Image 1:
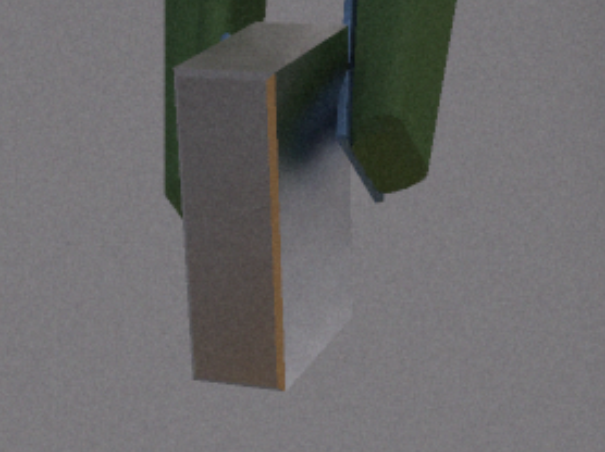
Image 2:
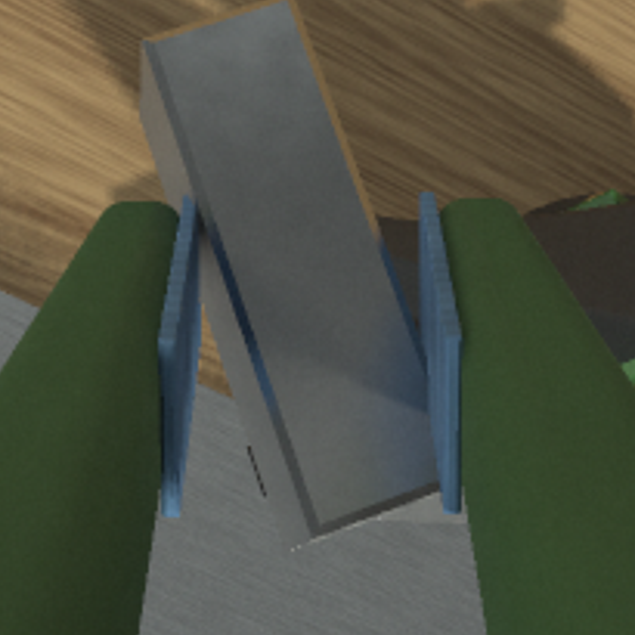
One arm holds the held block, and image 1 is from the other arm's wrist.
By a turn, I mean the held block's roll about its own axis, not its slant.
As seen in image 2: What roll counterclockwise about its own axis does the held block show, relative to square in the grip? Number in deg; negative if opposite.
19.3

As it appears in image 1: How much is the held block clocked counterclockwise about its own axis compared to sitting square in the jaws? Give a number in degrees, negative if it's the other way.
-19.3

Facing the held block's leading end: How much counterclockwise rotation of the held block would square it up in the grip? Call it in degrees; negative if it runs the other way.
19.3

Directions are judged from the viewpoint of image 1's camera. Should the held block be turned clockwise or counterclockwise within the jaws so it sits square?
counterclockwise
